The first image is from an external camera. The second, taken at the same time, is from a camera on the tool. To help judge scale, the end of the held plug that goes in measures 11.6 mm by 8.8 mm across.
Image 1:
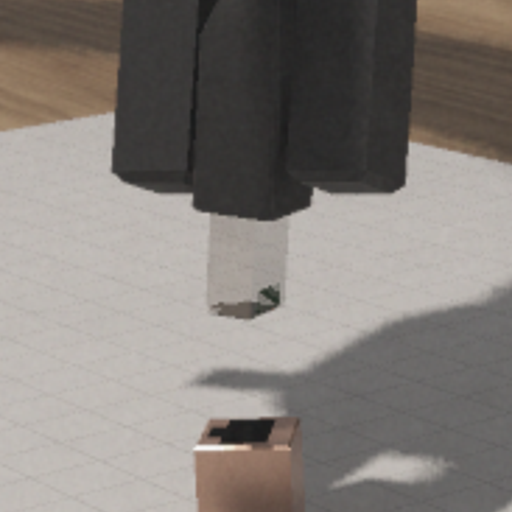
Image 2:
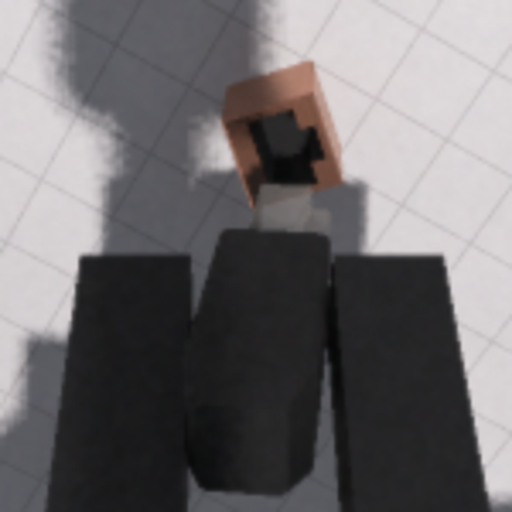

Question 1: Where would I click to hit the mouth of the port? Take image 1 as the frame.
(247, 431)
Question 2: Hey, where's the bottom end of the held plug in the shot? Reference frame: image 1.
(247, 310)
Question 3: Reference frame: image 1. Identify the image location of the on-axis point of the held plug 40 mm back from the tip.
(261, 36)
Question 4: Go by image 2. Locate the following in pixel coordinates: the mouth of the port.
(282, 153)
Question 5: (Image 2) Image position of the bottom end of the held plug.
(286, 224)
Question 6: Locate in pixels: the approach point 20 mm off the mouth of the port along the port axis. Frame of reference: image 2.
(280, 208)
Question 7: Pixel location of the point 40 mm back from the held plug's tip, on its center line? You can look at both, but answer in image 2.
(249, 411)
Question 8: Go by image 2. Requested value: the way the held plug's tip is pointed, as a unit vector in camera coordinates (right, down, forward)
[0.13, -0.41, 0.90]
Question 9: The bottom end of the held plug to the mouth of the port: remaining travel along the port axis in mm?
17 mm
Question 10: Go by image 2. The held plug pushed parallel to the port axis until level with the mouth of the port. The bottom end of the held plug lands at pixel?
(287, 175)
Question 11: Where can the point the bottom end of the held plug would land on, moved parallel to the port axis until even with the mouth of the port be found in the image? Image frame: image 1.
(253, 424)
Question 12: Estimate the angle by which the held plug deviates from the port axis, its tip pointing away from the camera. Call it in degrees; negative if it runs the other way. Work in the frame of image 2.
-4
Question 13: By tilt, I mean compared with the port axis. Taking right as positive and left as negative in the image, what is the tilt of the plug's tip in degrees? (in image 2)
5°
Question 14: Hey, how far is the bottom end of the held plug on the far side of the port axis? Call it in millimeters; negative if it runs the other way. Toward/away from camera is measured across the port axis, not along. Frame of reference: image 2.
3
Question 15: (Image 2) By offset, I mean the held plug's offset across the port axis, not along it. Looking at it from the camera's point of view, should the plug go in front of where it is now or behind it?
front
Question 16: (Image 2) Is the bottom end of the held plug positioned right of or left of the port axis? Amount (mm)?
right, 1 mm
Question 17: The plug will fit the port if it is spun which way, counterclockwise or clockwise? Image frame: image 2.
counterclockwise
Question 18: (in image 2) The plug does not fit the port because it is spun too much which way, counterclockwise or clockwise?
clockwise
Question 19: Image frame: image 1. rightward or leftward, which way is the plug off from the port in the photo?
rightward
